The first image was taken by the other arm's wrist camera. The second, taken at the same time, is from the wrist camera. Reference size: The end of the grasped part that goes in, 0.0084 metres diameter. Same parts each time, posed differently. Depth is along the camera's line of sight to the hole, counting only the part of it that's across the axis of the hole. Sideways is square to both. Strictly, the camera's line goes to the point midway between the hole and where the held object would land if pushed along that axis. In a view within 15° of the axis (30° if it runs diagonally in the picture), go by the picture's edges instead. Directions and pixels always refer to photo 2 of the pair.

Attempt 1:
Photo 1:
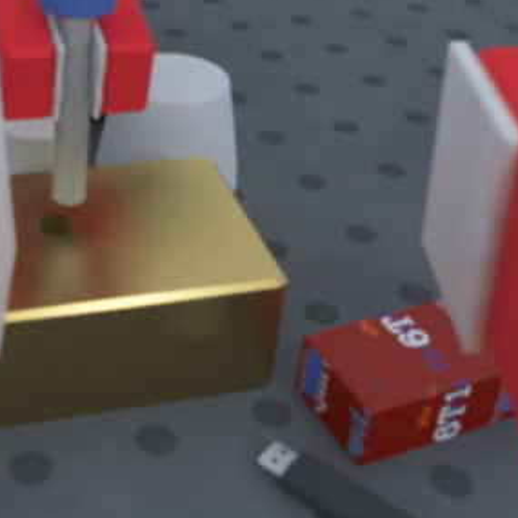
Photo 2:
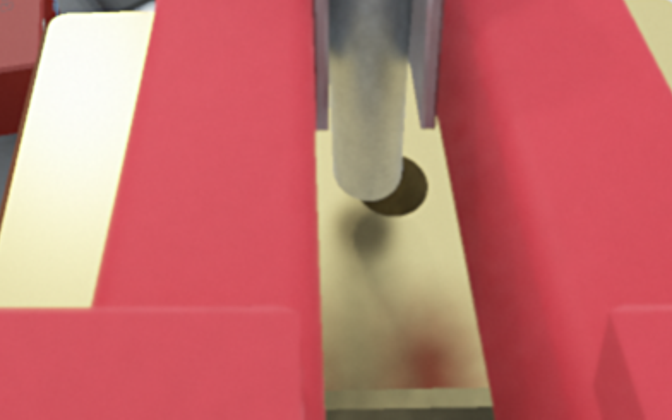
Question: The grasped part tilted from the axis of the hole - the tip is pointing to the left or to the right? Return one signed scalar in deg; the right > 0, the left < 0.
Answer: 1

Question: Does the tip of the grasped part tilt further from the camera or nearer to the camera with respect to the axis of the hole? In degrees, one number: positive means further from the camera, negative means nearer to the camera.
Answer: 5

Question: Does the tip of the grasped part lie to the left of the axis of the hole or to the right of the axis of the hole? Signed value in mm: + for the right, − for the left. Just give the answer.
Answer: -3.2

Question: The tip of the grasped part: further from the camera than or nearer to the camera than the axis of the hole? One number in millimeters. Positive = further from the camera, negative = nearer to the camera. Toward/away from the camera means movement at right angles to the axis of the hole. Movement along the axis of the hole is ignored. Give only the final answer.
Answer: -2.6

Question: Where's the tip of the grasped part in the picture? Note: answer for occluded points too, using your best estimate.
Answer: (366, 169)

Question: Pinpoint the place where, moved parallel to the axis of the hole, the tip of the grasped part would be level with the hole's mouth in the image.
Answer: (365, 199)

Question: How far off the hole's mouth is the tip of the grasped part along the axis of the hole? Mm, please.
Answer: 6.6 mm

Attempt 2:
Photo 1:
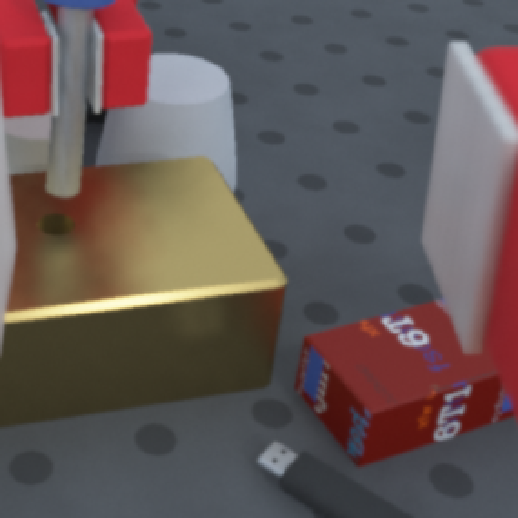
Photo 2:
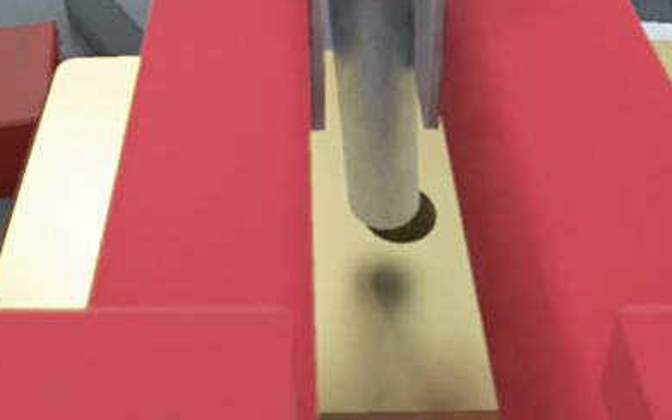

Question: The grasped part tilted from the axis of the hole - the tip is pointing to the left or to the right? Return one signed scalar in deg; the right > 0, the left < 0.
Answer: 3

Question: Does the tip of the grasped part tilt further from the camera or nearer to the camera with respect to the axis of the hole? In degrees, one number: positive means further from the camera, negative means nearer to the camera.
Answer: 5

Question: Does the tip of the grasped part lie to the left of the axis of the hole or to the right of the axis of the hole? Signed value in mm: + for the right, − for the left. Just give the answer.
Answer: -1.9

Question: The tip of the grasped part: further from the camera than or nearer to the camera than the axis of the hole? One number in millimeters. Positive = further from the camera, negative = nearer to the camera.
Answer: -4.5

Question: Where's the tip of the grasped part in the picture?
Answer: (383, 198)

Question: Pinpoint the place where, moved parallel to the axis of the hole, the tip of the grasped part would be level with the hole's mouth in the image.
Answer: (382, 241)

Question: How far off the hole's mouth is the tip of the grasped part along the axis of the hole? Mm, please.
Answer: 7.6 mm

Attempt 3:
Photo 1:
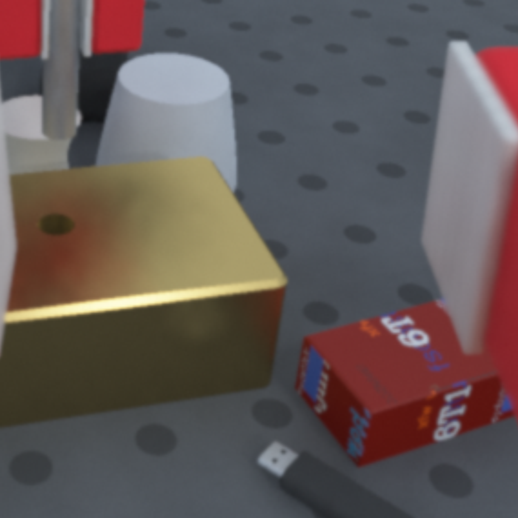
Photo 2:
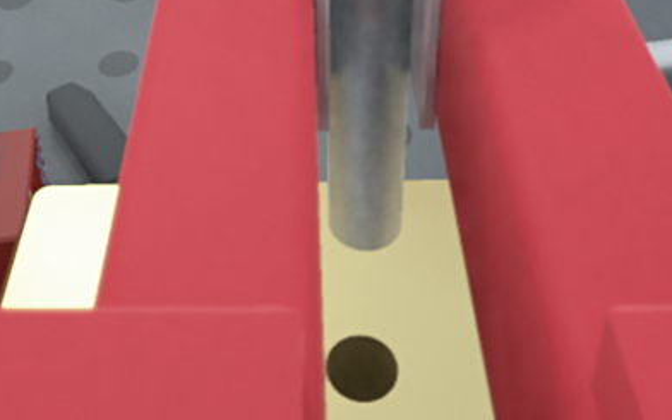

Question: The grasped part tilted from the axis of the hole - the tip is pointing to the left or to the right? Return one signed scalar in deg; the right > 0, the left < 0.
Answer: 0

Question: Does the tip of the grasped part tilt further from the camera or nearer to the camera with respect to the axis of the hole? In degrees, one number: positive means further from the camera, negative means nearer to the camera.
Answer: 0

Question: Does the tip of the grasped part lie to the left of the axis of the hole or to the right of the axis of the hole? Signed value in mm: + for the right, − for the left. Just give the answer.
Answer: 0.0

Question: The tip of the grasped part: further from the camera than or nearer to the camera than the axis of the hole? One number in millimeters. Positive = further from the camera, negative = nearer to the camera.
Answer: 0.0

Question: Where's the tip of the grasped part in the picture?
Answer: (364, 221)

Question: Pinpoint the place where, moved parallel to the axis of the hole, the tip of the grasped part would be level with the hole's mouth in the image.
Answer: (361, 367)

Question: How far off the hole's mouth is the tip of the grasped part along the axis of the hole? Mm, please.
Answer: 27.3 mm

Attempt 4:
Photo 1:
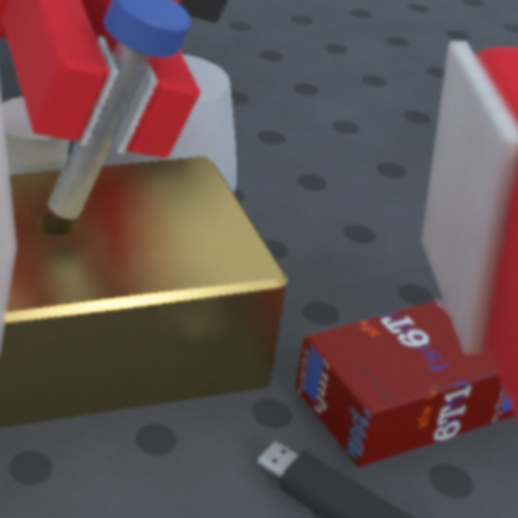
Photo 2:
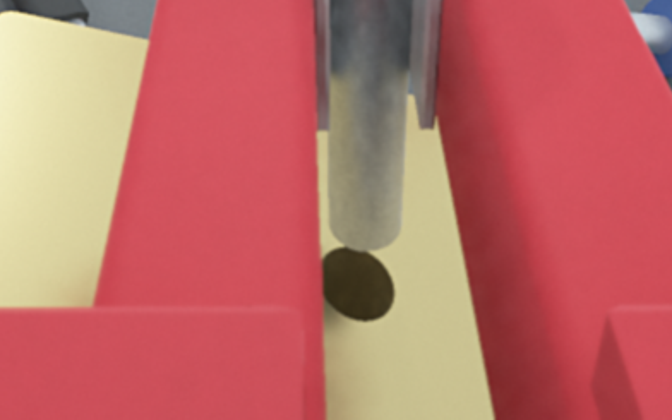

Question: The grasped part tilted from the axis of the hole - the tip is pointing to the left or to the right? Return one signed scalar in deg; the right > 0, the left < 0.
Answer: 18

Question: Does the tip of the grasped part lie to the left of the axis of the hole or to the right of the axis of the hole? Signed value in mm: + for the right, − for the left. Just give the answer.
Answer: -2.6

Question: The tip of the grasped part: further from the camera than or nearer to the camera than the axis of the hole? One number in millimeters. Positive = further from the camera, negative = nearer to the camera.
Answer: 2.3

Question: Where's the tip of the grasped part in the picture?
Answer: (364, 221)

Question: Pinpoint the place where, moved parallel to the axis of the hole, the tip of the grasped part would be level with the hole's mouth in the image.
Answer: (345, 256)

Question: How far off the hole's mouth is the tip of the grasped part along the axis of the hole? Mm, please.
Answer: 7.2 mm

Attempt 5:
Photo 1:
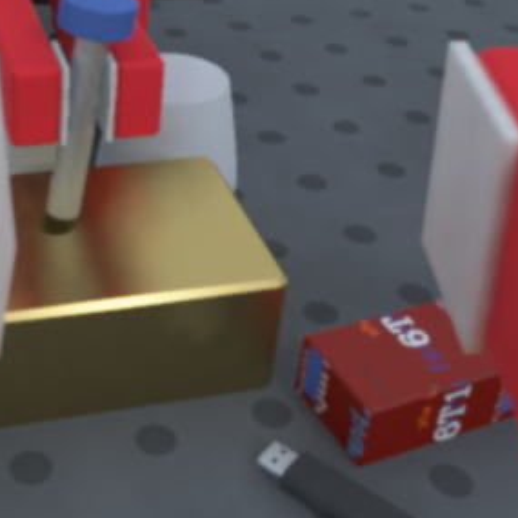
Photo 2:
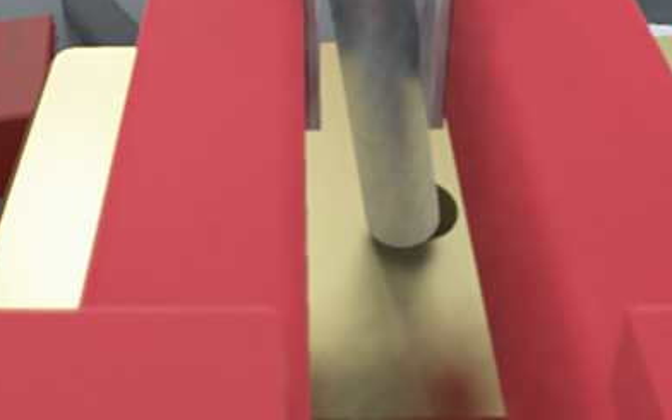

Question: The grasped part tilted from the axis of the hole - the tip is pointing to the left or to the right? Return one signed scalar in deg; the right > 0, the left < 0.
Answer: 7

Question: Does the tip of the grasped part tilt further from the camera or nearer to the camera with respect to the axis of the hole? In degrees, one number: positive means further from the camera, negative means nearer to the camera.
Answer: 2

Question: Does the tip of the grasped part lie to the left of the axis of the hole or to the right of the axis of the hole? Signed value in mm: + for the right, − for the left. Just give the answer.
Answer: -1.8

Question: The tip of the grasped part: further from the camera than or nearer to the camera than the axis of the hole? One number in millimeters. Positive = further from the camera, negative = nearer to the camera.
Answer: -3.2

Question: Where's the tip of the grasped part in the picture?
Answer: (402, 216)

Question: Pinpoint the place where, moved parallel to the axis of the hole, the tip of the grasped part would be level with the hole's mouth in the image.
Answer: (401, 228)

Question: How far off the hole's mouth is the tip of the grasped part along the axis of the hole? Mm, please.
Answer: 2.0 mm
